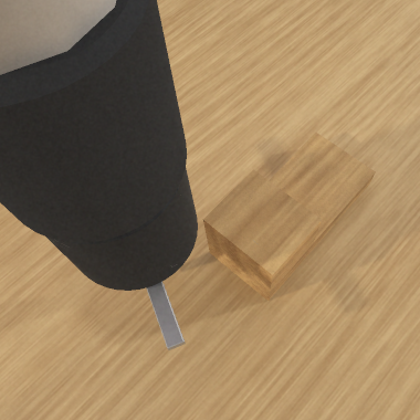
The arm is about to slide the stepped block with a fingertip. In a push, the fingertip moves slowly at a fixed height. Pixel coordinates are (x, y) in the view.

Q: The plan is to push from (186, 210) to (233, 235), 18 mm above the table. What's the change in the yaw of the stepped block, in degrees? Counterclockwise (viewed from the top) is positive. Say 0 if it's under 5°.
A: 13
